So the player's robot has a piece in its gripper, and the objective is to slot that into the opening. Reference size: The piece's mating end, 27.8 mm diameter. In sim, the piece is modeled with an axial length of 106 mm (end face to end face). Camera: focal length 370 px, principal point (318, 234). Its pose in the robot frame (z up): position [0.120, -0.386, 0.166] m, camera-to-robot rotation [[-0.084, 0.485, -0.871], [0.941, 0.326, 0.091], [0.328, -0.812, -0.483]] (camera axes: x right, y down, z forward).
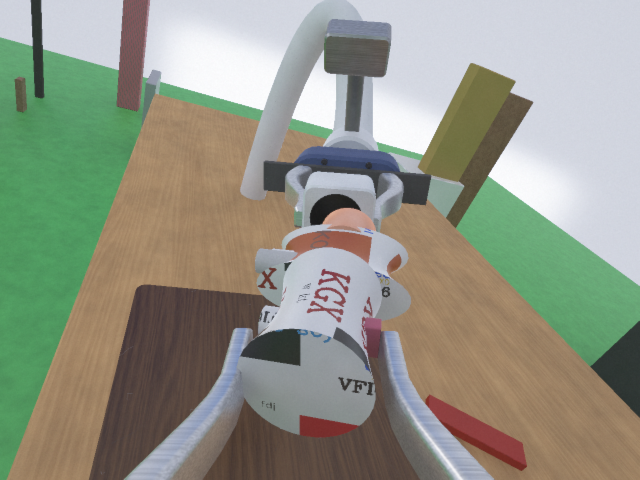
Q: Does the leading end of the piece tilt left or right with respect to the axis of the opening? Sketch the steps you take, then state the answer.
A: Leading end at (349, 229)
50 mm back along its center line: (335, 278)
If it were straight, that would be at (349, 280)
The difference has a component of 14.2 px left
At about 2.55 px/mm, that's 14.2 / 2.55 = 5.6 mm
Its back end leans asin(5.6 / 50) = 6° that way, so its leading end points right
Answer: right

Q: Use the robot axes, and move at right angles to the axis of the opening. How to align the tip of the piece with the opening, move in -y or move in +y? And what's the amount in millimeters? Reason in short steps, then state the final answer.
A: Move right ≈ -7.6 mm, along [-0.01, 0.95, 0.32]
Move away from the camera ≈ -0.1 mm, along [0.08, 0.32, -0.94]
y: -7.6 × 0.95 + -0.1 × 0.32 = -7.3 mm
Answer: -y, 7.3 mm

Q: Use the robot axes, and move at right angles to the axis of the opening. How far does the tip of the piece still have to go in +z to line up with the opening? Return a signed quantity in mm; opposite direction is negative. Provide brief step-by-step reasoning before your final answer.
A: Move right ≈ -7.6 mm, along [-0.01, 0.95, 0.32]
Move away from the camera ≈ -0.1 mm, along [0.08, 0.32, -0.94]
z: -7.6 × 0.32 + -0.1 × -0.94 = -2.3 mm
Answer: -2.3

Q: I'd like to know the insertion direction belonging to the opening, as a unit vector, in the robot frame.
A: [-1.00, 0.02, -0.07]

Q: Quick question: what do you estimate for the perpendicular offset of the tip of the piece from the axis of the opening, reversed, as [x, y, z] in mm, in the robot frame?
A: [0.0, -7.2, -2.3]

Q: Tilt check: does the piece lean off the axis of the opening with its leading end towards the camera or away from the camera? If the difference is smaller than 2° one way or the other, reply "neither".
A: neither
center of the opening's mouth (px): (335, 218)
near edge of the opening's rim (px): (336, 193)
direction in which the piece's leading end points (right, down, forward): [0.19, -0.40, 0.90]
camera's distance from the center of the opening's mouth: 20.3 cm
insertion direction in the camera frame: [0.08, -0.42, 0.91]
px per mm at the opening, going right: 1.8
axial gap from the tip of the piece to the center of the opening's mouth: 12.8 mm
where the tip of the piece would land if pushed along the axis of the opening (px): (349, 219)
